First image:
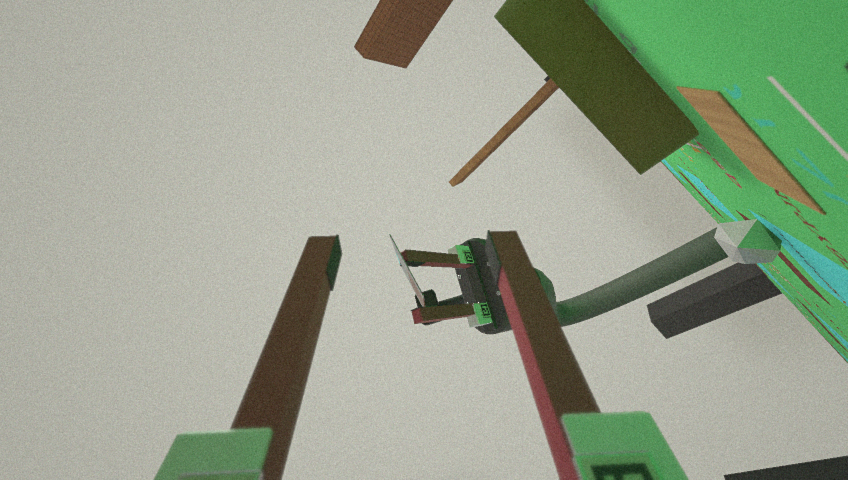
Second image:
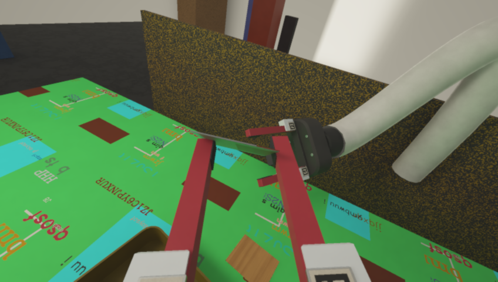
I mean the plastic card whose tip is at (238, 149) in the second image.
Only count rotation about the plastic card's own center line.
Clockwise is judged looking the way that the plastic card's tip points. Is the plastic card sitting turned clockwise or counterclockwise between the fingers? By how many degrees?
15° clockwise
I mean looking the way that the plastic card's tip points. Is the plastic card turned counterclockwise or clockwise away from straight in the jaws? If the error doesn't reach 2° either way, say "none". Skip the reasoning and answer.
clockwise
